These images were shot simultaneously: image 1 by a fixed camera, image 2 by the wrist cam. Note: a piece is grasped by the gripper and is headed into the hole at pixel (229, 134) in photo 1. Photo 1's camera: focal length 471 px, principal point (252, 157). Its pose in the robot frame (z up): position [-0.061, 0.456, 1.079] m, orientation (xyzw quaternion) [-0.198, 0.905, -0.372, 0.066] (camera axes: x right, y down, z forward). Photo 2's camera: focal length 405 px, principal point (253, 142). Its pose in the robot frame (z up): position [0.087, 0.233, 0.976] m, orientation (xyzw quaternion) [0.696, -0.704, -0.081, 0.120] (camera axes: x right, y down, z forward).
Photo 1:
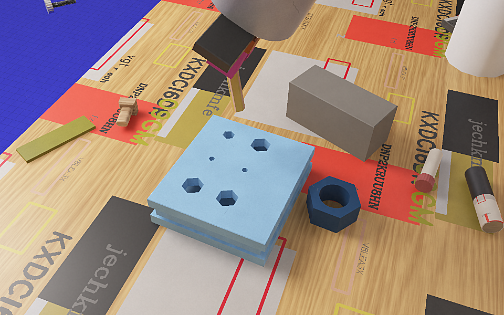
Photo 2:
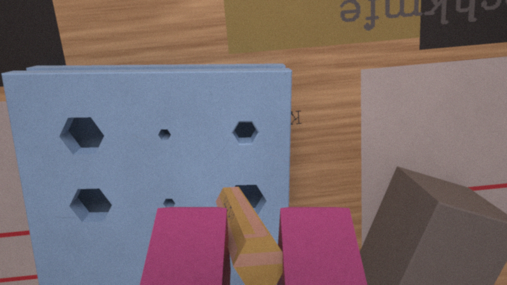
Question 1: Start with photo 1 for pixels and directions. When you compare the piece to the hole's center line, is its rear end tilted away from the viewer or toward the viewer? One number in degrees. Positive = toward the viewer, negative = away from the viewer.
-11

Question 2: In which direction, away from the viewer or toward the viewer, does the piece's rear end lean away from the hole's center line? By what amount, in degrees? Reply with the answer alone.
11° away

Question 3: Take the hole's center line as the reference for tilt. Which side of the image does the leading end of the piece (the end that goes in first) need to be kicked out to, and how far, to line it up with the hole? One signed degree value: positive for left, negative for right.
10°

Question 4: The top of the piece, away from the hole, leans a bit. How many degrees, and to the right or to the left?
10° to the left

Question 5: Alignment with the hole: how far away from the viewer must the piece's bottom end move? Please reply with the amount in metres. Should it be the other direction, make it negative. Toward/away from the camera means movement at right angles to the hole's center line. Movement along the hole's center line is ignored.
0.0090
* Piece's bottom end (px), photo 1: (239, 109)
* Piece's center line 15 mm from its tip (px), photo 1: (235, 89)
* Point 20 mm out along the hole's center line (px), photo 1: (228, 113)
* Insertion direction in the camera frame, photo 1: [-0.03, 0.70, 0.71]
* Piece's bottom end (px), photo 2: (231, 200)
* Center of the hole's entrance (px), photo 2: (245, 133)
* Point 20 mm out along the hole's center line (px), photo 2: (247, 150)
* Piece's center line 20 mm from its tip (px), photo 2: (239, 217)
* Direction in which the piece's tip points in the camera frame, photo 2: [-0.14, -0.05, 0.99]
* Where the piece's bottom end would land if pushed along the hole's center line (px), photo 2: (230, 162)
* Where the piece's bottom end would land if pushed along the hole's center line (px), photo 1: (238, 143)

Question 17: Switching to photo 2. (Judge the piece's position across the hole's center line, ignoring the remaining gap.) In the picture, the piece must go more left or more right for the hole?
More right

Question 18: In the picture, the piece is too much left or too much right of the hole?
Too much left
